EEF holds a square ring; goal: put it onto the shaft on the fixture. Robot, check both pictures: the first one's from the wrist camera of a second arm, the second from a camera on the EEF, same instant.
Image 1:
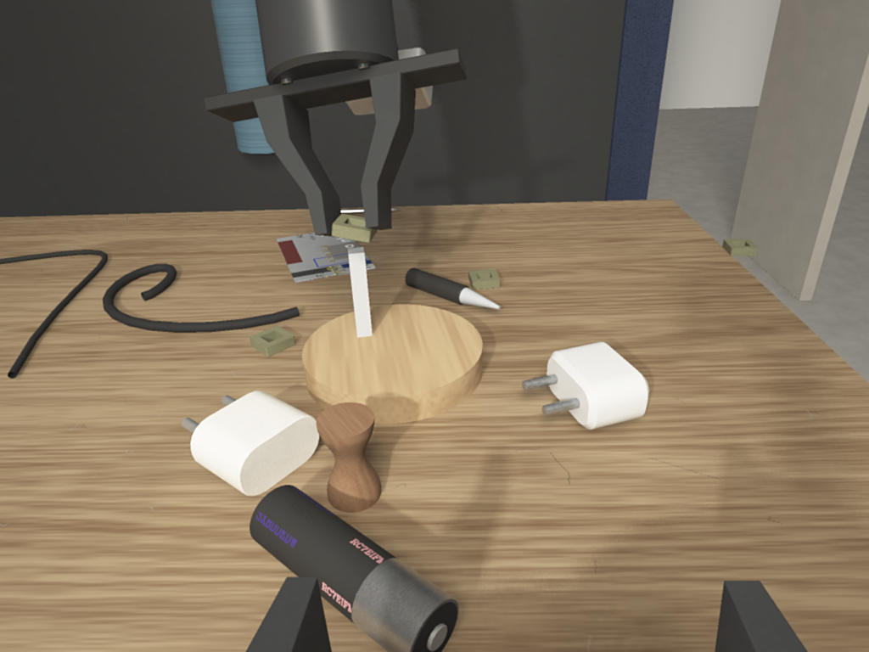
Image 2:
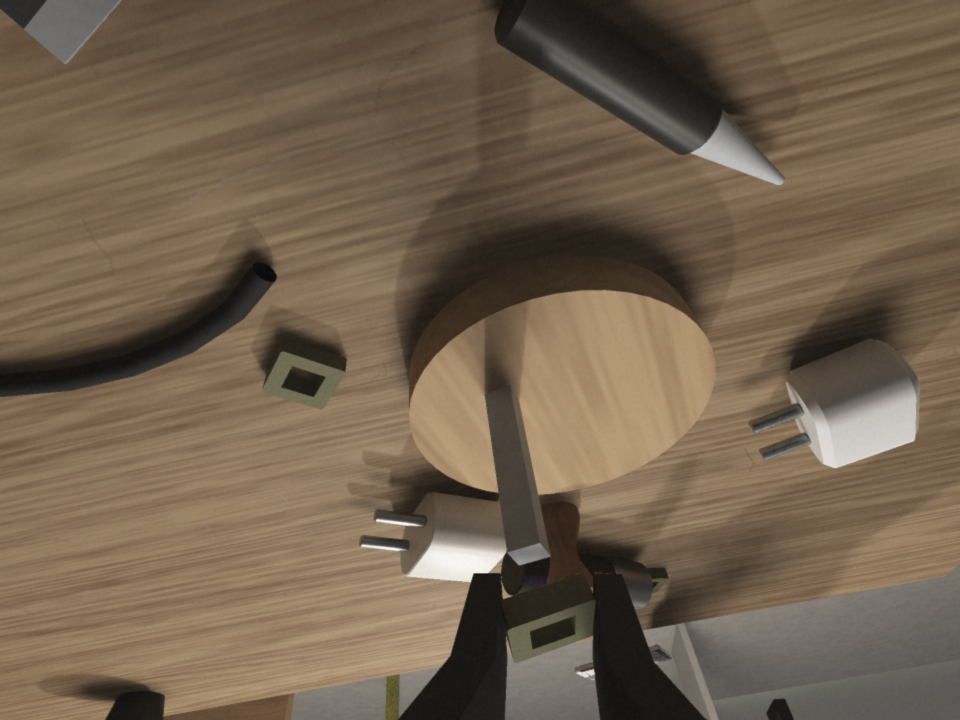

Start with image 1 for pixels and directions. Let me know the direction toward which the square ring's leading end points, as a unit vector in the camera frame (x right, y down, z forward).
[-0.15, 0.88, 0.44]
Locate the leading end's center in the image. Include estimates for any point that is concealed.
[354, 234]
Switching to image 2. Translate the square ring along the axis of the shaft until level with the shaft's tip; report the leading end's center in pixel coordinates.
[535, 560]
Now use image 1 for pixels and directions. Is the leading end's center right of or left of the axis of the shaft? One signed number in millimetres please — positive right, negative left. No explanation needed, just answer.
0.3
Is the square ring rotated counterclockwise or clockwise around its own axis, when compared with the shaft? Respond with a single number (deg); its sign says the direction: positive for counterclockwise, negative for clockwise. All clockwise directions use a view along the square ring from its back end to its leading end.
-17
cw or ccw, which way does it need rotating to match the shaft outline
ccw
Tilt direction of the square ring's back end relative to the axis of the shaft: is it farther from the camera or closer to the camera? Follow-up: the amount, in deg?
0 degrees
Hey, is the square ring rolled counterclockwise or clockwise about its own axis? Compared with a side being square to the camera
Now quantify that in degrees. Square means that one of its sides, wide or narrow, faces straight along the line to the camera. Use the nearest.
Clockwise, 12 degrees
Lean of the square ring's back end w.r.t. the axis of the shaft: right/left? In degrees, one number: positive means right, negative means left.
11
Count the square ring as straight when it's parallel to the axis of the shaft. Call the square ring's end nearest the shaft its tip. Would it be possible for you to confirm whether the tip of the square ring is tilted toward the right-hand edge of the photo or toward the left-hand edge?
It is tilted toward the left-hand edge.
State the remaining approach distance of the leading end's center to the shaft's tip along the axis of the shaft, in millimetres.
9.2 mm
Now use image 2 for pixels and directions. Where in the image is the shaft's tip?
[529, 554]
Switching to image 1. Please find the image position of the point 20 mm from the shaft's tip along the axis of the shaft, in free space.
[351, 208]
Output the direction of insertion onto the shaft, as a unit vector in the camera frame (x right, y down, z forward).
[0.03, 0.88, 0.48]
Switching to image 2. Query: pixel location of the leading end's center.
[543, 604]
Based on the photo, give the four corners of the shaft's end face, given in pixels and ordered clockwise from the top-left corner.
[506, 552], [540, 543], [550, 556], [518, 565]
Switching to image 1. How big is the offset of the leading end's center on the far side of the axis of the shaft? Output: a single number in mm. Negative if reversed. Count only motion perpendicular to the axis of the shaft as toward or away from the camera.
-3.2
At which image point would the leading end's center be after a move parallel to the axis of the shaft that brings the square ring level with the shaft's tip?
[356, 253]
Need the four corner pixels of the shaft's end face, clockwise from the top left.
[347, 248], [363, 247], [364, 252], [348, 254]
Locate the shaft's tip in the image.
[355, 250]
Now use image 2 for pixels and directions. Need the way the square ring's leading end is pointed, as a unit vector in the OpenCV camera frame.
[-0.27, -0.62, 0.74]
